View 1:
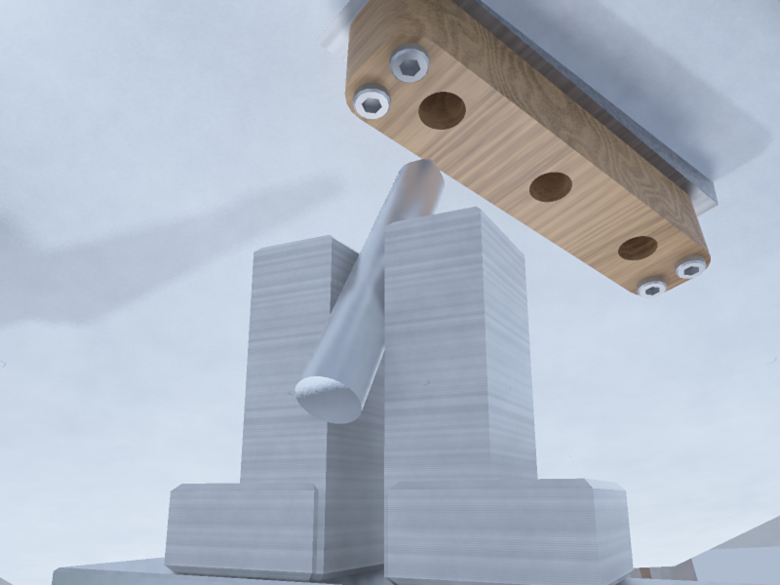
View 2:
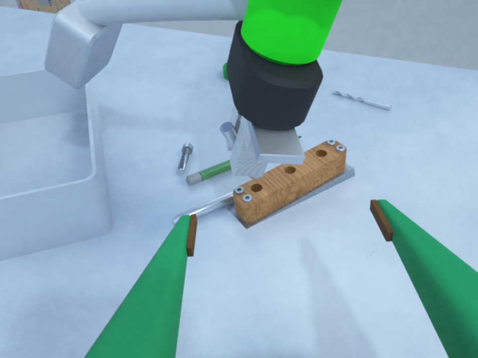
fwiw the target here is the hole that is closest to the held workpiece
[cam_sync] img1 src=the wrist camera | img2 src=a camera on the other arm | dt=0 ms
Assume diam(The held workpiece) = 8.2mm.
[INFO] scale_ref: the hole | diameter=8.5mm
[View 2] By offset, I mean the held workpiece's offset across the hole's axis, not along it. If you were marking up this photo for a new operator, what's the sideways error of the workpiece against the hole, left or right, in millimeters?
Right, 1 mm
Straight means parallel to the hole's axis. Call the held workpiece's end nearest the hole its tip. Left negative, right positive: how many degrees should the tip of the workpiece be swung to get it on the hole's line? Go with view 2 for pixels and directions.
-16°
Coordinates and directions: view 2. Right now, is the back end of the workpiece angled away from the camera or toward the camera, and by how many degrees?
Toward the camera, 10 degrees
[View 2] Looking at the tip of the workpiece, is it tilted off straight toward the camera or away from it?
Away
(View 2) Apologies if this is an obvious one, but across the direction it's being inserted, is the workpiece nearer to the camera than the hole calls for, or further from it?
nearer
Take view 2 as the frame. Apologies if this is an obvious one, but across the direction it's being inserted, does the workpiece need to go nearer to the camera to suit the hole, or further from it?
further
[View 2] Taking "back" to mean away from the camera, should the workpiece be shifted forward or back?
back
